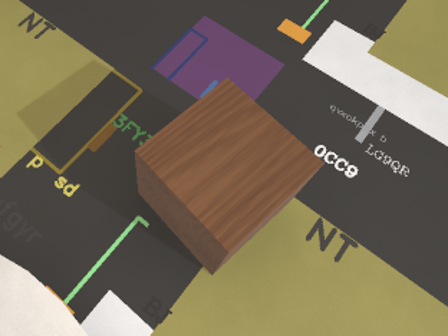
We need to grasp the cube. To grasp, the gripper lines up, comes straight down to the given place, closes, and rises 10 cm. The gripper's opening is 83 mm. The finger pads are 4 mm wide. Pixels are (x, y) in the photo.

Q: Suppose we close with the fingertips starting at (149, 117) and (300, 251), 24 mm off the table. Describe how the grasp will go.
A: It's held firmly, and lifts cleanly.
